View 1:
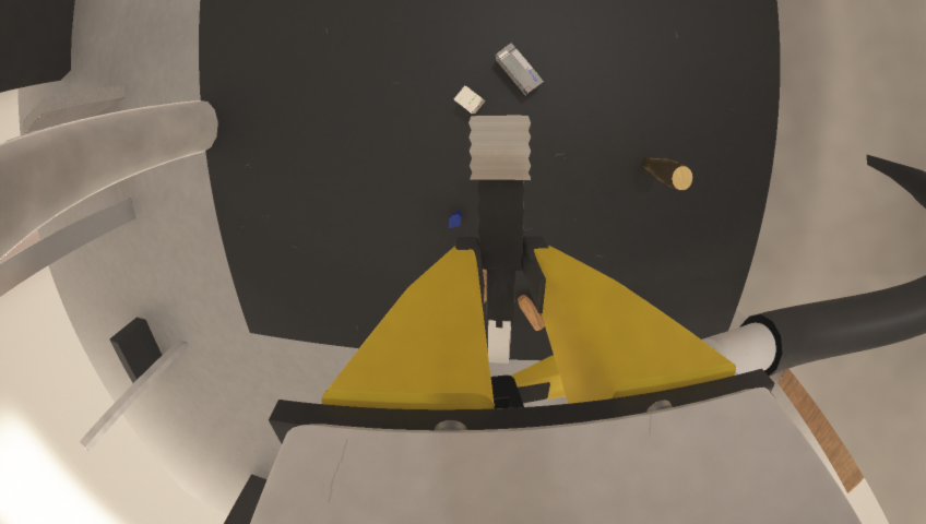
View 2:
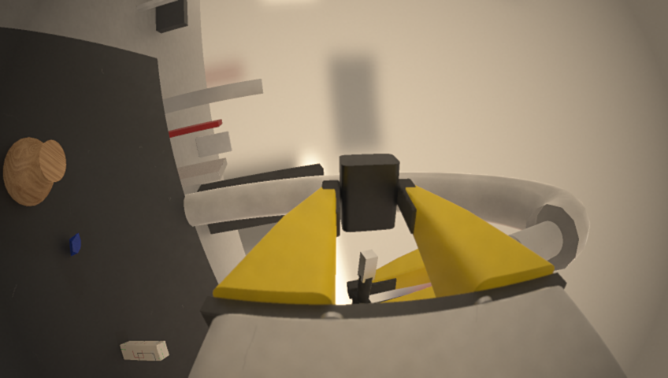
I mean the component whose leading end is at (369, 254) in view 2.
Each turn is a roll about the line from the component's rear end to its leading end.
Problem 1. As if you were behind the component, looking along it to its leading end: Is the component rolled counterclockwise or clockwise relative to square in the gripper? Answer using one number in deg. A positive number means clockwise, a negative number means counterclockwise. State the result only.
+10
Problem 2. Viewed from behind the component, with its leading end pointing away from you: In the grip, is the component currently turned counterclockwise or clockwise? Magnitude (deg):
clockwise, 10°
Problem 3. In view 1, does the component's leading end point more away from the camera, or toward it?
away
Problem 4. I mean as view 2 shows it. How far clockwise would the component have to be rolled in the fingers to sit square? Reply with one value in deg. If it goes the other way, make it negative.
+10
